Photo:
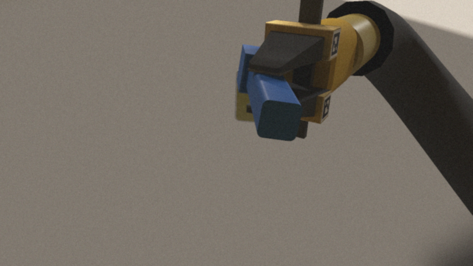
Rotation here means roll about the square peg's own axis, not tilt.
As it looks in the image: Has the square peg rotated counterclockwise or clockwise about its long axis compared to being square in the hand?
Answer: Clockwise
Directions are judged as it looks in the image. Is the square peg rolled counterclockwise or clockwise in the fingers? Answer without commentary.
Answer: Clockwise
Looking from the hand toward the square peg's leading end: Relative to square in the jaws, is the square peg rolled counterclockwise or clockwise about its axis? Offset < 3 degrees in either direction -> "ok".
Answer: Counterclockwise
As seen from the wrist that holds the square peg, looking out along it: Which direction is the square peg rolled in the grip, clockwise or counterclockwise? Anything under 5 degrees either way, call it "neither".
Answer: Counterclockwise
